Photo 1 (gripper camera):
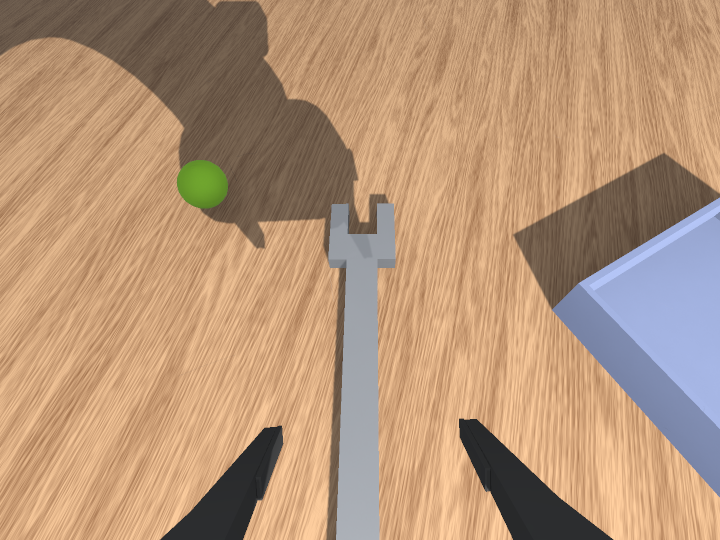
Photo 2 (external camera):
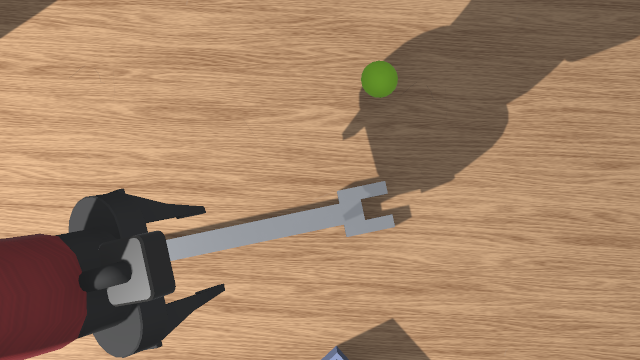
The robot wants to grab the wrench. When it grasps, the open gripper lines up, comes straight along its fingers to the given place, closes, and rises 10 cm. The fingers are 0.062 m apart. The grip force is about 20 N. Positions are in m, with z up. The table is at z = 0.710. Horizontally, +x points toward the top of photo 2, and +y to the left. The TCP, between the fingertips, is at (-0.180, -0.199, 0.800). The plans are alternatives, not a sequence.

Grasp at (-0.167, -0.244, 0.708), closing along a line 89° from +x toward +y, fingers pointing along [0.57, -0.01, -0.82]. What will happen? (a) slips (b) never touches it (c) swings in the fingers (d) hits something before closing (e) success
d

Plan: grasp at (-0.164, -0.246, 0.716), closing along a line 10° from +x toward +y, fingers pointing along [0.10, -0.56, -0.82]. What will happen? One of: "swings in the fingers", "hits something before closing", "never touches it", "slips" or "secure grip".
secure grip

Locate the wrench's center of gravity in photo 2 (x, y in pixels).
(276, 227)
